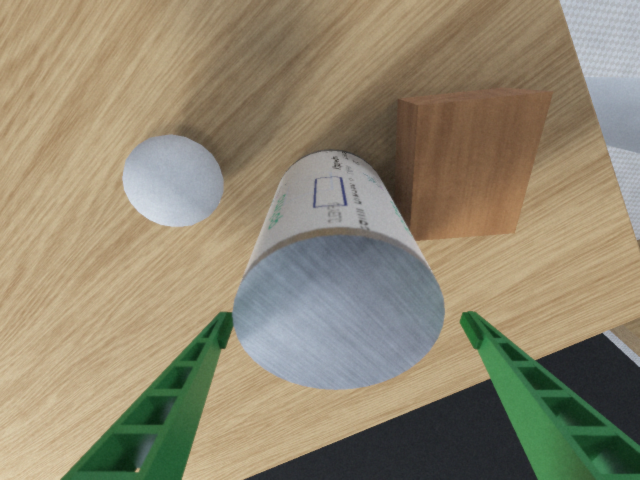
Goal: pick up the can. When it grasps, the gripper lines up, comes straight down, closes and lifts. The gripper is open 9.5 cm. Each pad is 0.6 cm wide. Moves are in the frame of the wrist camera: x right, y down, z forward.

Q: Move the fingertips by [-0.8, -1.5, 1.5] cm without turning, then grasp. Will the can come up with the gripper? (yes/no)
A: yes
